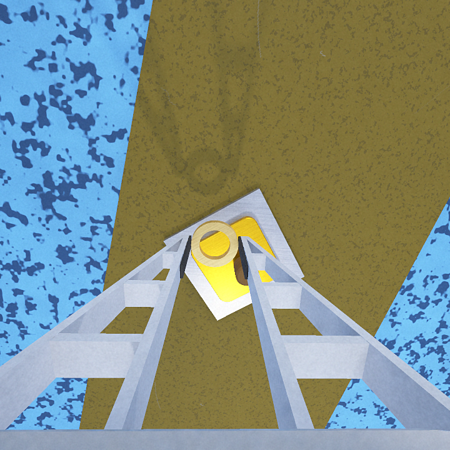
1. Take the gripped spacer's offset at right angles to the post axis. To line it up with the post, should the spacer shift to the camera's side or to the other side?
the other side
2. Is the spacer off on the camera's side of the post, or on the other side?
the camera's side
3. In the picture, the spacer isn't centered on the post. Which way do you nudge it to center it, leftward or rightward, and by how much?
Rightward, 15.4 mm
